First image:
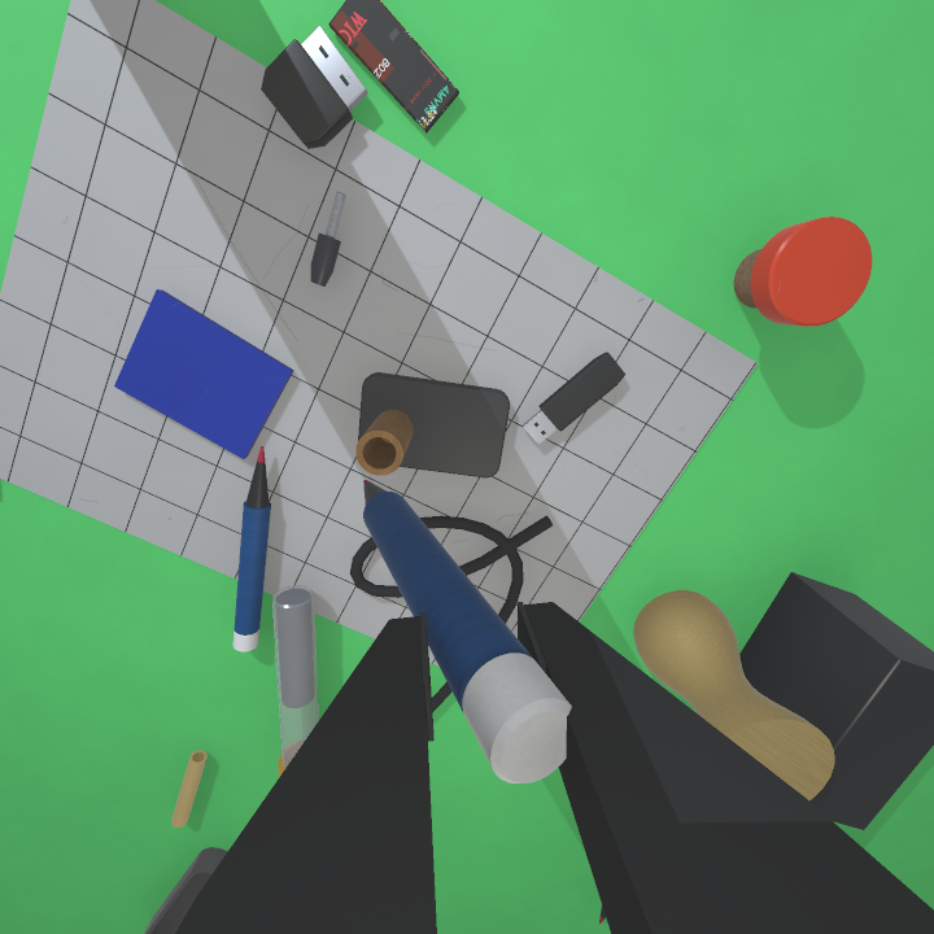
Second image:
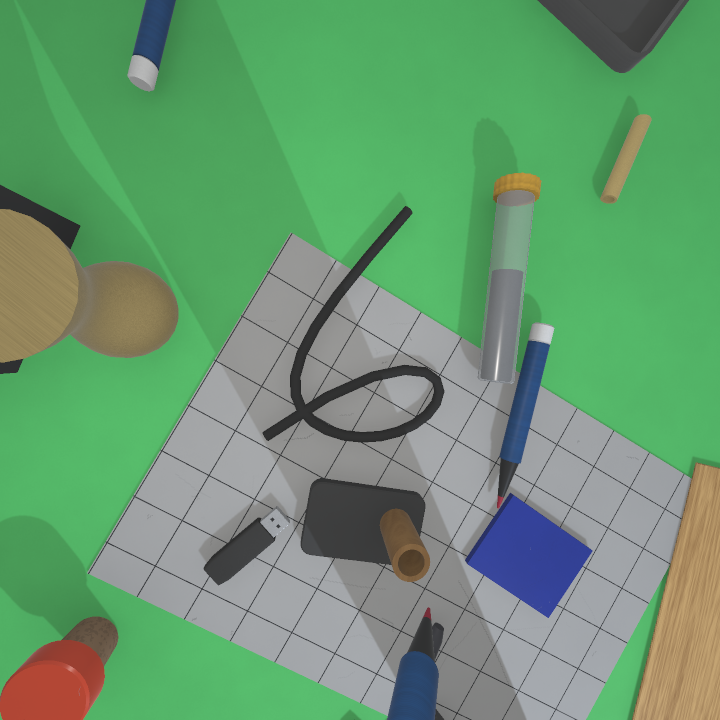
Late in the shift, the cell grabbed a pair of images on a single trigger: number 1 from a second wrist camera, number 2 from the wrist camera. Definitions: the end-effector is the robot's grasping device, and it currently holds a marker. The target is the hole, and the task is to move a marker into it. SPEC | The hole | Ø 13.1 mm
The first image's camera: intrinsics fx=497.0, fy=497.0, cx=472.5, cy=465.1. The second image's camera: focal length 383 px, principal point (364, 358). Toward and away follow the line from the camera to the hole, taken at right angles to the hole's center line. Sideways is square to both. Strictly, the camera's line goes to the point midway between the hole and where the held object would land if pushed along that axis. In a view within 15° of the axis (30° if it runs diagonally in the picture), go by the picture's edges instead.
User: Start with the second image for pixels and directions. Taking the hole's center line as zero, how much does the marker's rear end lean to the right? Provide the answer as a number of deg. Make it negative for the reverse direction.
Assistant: -20
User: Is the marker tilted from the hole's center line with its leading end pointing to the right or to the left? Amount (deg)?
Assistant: right, 20°
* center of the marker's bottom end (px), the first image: (365, 481)
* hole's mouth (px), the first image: (379, 453)
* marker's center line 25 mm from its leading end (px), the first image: (382, 506)
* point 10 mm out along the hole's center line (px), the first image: (375, 460)
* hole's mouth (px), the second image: (411, 562)
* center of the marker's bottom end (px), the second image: (428, 608)
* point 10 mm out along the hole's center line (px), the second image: (416, 575)
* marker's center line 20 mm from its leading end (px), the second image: (422, 646)
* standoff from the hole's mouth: 32.8 mm
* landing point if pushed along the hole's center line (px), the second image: (409, 562)
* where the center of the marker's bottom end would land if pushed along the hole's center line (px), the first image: (381, 453)
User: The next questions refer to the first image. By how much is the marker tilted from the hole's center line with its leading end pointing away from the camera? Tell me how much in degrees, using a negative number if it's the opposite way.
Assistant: 13
